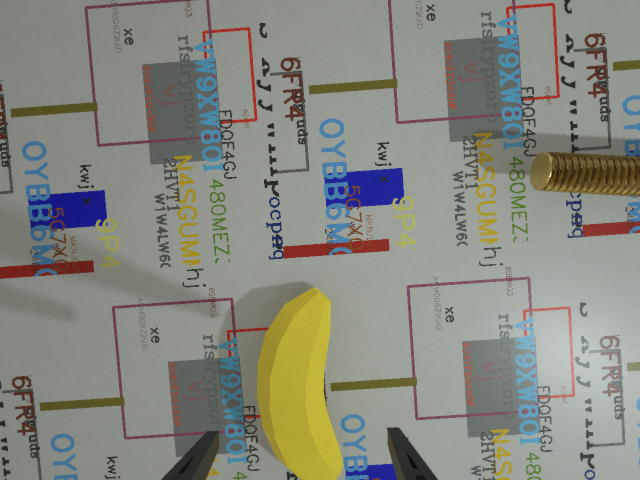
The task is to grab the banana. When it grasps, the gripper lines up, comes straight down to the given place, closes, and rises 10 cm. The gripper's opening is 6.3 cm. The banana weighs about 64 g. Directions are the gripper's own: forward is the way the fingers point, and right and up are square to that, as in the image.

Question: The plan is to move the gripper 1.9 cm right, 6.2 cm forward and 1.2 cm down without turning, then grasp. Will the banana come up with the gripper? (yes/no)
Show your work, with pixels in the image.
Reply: Open fingertips: [286, 399] and [405, 396]
Their height above the table: 1.7 cm
Way in: a finger hits the banana at [275, 408].
Answer: no
